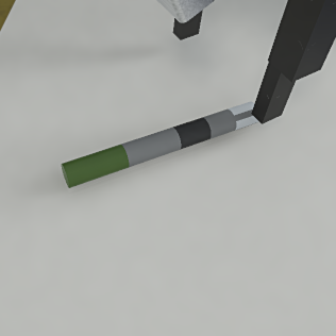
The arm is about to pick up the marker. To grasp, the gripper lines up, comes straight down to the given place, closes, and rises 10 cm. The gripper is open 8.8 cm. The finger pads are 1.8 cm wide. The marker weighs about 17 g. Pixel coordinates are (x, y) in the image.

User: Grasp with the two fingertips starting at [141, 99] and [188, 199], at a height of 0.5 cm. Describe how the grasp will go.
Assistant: It's held firmly, and lifts cleanly.
